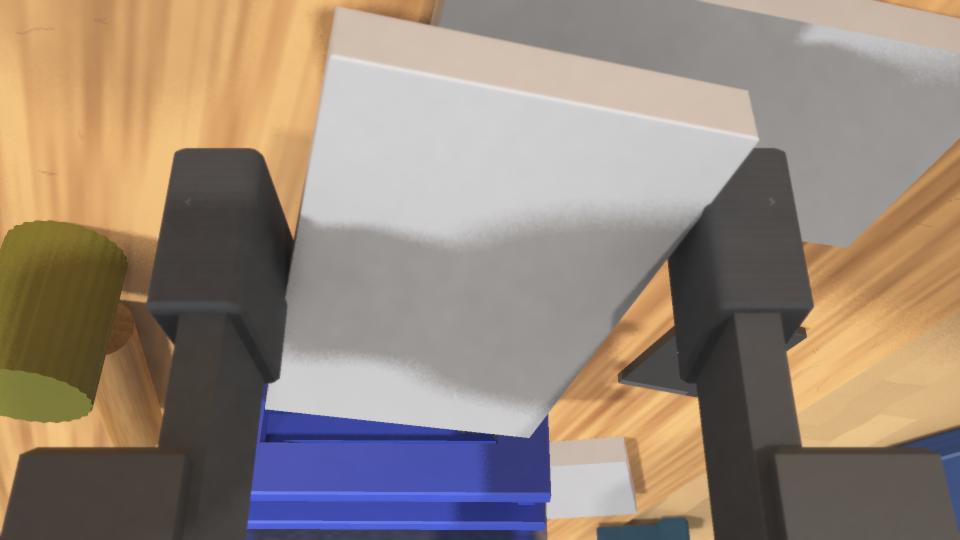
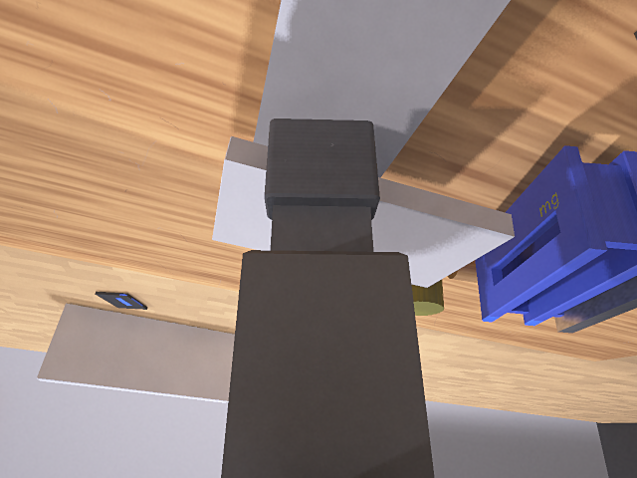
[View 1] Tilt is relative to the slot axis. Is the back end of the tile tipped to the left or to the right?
right
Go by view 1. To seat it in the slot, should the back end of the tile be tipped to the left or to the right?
left
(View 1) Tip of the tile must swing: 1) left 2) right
2
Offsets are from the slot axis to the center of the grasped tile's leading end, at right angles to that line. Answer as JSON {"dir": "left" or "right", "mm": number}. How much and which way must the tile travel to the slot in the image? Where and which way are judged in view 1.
{"dir": "left", "mm": 4.1}
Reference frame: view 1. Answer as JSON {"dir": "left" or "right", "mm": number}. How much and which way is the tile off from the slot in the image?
{"dir": "right", "mm": 4.1}
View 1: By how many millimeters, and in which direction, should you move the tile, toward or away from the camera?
6.5 mm away from the camera
